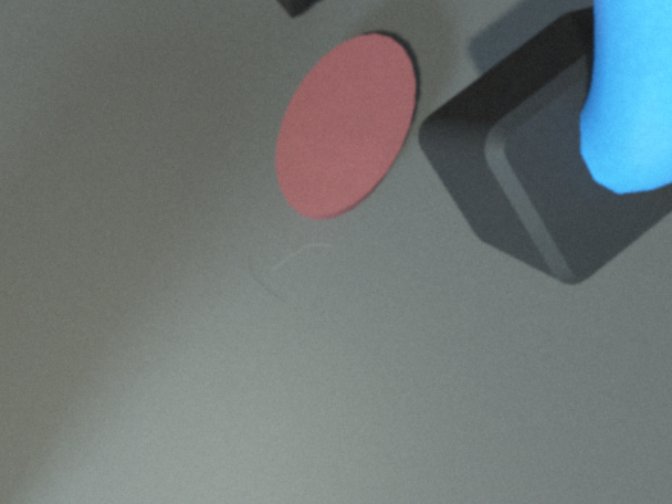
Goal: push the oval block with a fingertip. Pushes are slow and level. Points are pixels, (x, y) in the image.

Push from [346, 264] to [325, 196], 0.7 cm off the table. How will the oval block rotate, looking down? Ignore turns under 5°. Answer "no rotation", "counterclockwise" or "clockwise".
clockwise
